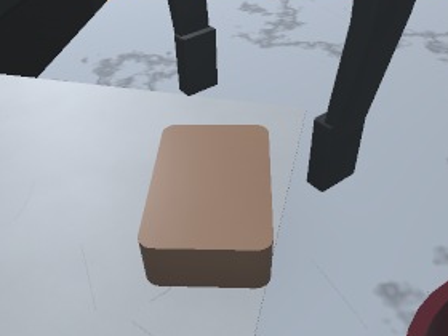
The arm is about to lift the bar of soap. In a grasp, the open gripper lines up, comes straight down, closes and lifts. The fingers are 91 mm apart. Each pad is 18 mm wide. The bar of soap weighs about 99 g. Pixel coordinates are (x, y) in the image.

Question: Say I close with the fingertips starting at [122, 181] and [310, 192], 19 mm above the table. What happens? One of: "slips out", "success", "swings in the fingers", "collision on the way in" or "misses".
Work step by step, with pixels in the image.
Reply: Way in: clear.
The fingers overlap it by 7 mm from their tips.
Width at the pads: 57 mm
Once gripped, the pads press on it head-on.
Weight: about 99 g
Center of mass: [211, 197], 1 mm horizontally from the middle of where it's gripped
The pads can hold that.
Answer: success
